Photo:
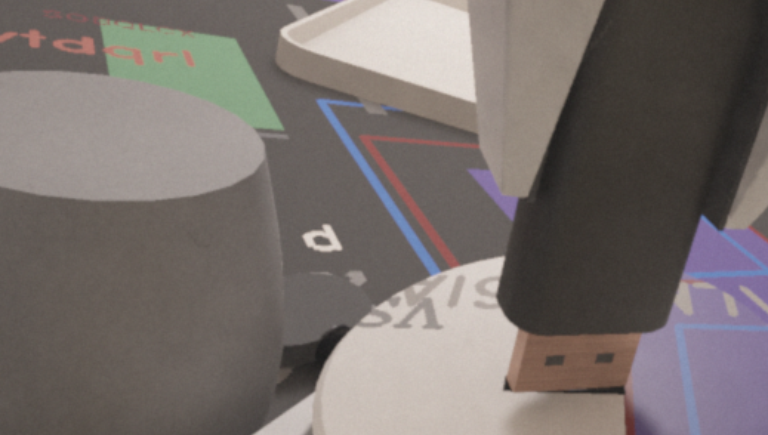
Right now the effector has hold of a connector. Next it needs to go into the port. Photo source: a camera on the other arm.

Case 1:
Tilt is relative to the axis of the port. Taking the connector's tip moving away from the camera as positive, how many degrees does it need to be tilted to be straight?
2°
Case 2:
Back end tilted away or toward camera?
away
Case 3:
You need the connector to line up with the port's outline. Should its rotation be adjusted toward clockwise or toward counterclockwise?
It should be adjusted toward clockwise.
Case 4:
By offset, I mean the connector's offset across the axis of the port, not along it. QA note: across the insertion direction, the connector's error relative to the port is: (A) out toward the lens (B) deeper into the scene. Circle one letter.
A
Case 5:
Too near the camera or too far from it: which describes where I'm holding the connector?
Too near the camera.
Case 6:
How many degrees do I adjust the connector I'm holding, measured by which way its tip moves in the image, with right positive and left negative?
12°
